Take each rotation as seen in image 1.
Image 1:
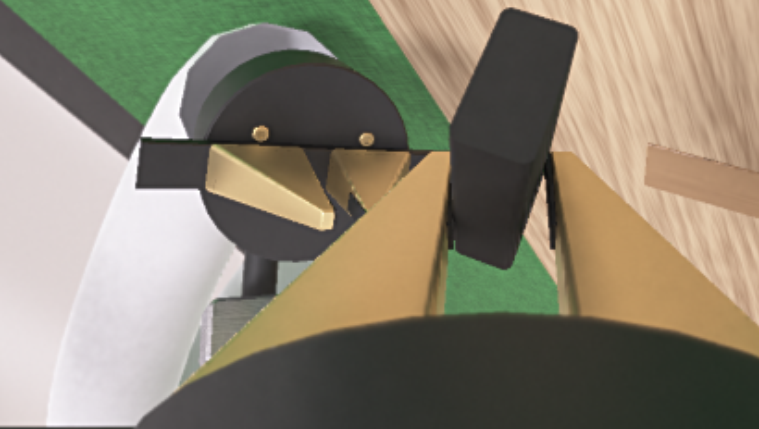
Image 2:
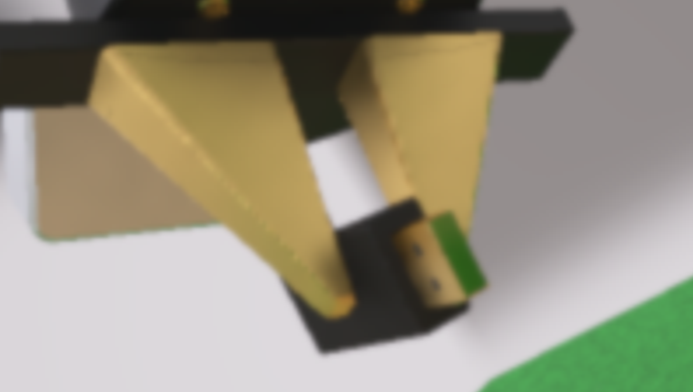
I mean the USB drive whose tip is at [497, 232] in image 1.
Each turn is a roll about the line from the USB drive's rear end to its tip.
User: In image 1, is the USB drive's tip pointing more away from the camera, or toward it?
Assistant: Away
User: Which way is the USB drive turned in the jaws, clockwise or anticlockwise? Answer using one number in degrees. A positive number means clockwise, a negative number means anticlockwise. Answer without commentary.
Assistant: 20
